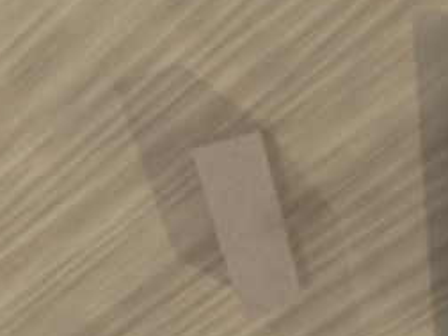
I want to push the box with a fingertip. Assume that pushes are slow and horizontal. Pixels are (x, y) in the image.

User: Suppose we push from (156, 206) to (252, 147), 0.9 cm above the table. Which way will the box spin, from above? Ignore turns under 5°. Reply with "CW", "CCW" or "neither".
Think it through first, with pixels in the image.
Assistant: In the image, it goes mostly right.
The center of mass is at (250, 222).
The push's line passes above the center of mass.
Pushing right, above the center of mass, turns it clockwise.
Answer: CW
